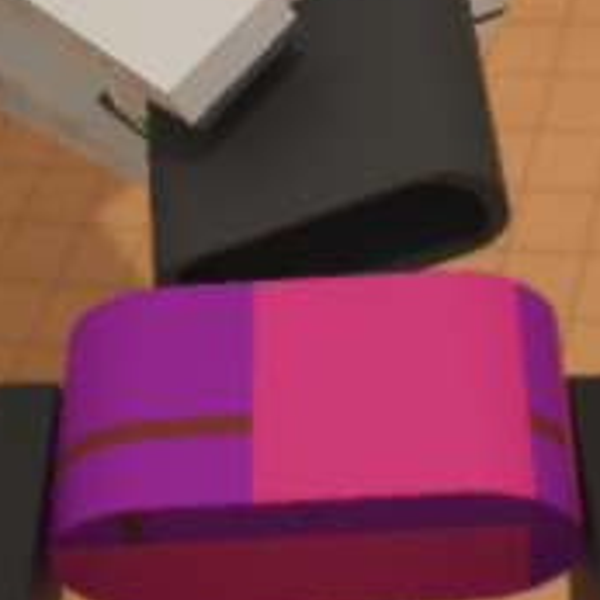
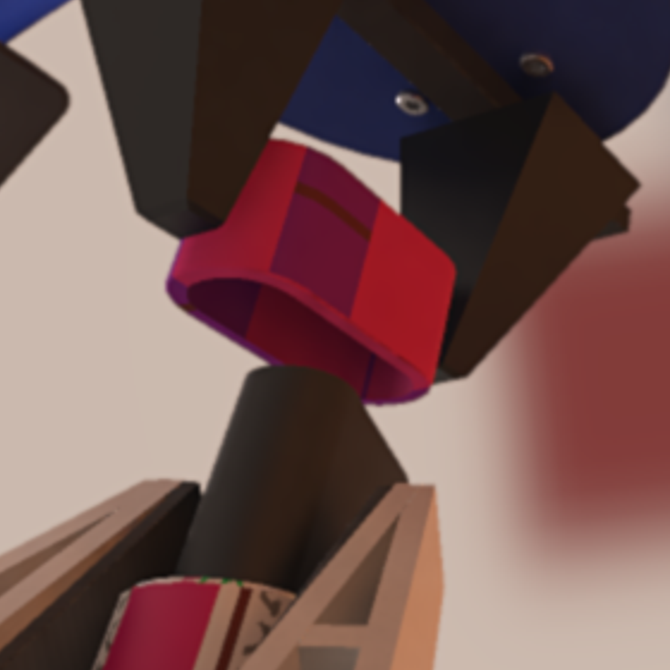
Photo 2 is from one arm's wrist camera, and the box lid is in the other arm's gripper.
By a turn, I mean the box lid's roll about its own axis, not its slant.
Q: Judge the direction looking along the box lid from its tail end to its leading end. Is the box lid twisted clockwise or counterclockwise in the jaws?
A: Counterclockwise

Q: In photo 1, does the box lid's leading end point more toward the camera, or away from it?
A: Away
